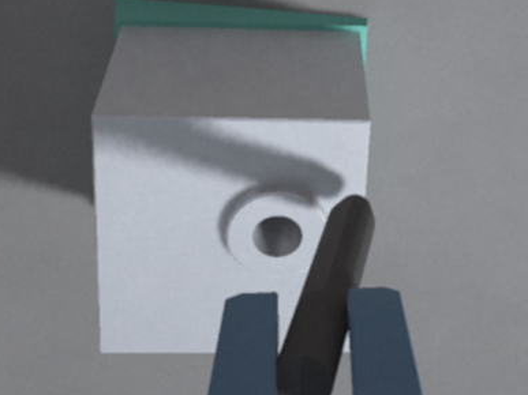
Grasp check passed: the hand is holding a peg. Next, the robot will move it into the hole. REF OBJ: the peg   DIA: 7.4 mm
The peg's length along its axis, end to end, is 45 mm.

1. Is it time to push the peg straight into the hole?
No. Tilt the peg's back end 11° to the right and 9° away from the viewer, pivoting on its tip. Move the peg 12.4 mm to the left and 6.4 mm away from the viewer. Then slide it straight in.
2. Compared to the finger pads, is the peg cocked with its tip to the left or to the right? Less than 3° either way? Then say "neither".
Right
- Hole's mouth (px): [277, 236]
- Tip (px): [355, 209]
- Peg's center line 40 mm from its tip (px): [309, 359]
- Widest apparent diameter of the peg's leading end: 33 px
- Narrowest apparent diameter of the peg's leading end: 30 px
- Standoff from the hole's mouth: 2.7 mm
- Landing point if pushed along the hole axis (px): [354, 199]
